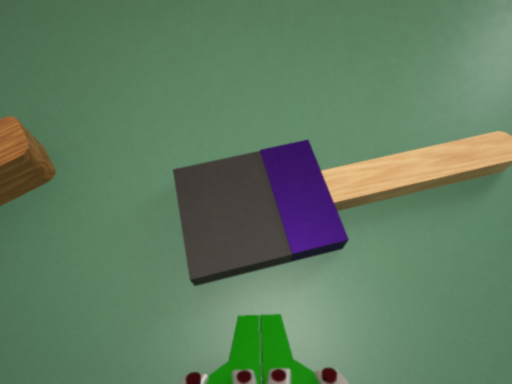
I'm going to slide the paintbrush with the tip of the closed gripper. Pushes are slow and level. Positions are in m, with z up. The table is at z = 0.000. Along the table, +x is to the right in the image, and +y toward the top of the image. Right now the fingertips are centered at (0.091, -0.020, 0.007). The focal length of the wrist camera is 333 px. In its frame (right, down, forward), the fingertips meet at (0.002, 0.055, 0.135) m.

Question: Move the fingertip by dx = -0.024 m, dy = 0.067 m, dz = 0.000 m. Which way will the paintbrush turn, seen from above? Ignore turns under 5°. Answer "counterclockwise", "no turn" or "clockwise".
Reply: clockwise

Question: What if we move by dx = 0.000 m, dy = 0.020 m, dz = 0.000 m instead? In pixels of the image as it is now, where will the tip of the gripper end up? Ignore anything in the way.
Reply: (259, 279)

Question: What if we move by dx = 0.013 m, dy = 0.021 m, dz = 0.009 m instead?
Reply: (292, 270)

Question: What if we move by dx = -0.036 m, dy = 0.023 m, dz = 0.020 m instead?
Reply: (166, 257)

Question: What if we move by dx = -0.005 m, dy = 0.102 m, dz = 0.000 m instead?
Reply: (249, 129)

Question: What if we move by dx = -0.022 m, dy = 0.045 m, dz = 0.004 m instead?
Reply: (211, 223)
